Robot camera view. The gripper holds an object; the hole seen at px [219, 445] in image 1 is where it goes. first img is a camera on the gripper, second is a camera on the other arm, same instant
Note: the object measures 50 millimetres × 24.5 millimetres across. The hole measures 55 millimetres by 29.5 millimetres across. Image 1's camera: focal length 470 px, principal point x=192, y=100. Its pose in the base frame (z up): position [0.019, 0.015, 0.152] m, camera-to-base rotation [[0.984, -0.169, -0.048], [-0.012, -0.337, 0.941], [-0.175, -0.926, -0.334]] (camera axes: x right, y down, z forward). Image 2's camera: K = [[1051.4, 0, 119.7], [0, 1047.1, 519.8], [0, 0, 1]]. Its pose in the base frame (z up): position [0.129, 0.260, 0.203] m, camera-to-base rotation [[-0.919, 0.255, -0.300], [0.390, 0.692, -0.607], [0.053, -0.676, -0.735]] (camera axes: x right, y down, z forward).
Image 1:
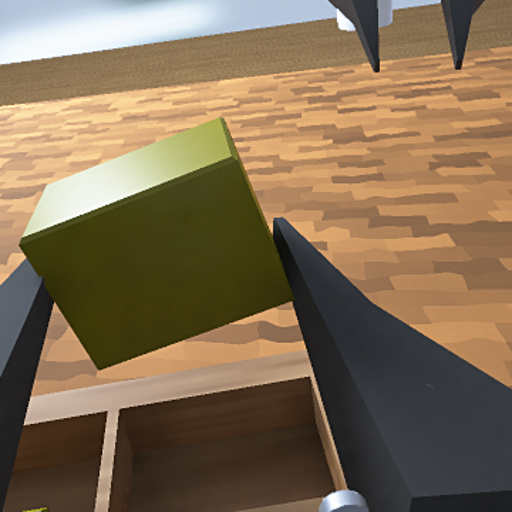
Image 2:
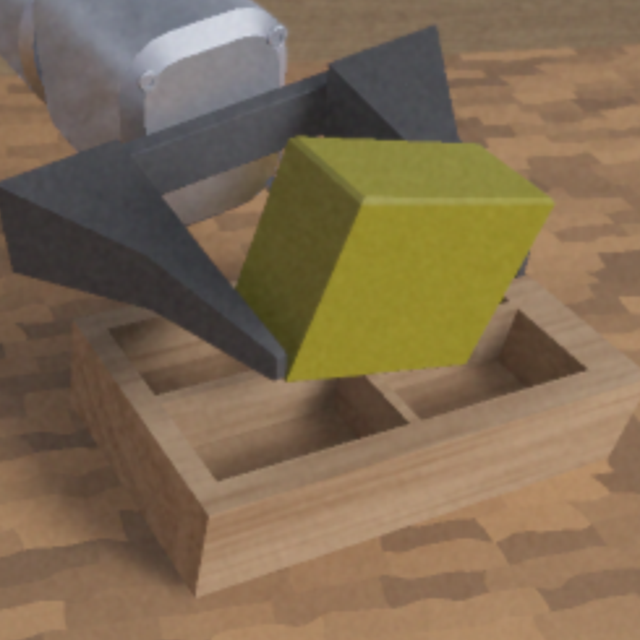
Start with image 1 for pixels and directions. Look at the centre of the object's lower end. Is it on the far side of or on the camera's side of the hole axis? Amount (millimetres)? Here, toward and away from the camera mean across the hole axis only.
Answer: 14.7 mm to the far side
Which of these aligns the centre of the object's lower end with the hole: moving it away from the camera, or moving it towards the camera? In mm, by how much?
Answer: 14.7 mm towards
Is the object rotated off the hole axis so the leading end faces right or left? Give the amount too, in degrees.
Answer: 12 degrees right
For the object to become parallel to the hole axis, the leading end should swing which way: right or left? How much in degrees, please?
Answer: 12 degrees left
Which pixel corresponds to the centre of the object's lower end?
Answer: x=193, y=301
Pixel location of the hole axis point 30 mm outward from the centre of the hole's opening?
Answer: x=199, y=358
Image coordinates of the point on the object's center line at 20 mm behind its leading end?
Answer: x=163, y=241
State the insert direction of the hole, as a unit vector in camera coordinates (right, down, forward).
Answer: [0.18, 0.93, 0.33]
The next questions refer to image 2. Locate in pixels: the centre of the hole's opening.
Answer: x=285, y=413
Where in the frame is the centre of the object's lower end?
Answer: x=346, y=342
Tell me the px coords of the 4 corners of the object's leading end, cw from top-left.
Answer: x=230, y=318, x=398, y=308, x=457, y=365, x=285, y=382
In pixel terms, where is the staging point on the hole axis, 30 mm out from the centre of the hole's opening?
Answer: x=307, y=315
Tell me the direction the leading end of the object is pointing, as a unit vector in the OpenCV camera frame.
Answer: [-0.24, 0.72, 0.66]
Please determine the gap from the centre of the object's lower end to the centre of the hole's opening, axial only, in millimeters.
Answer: 33.1
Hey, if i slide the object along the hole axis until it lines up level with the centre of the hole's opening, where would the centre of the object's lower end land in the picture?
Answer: x=317, y=452
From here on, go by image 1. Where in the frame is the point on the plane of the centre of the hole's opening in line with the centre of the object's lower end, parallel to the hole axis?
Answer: x=214, y=392
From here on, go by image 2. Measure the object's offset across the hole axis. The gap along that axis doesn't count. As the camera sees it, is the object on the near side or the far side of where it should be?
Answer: the near side
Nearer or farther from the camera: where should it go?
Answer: farther
